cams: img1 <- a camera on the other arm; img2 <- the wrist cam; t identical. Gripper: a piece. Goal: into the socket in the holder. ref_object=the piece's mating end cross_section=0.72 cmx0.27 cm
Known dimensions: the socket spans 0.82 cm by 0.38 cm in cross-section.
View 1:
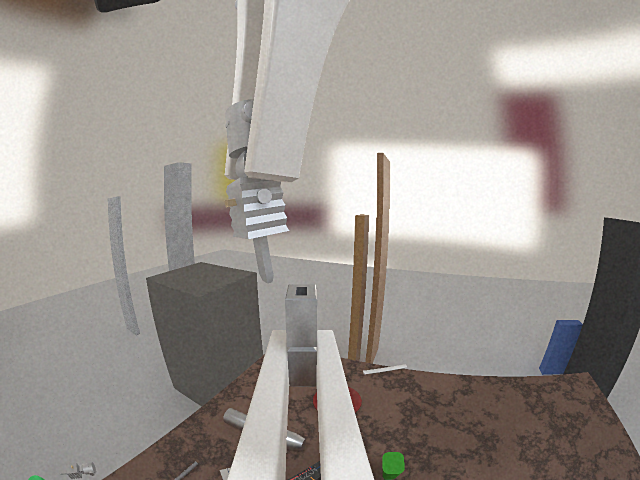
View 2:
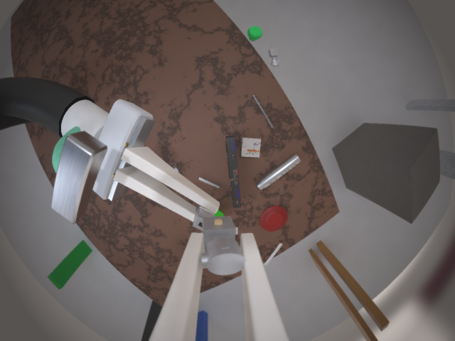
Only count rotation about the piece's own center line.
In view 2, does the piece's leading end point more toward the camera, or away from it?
Away
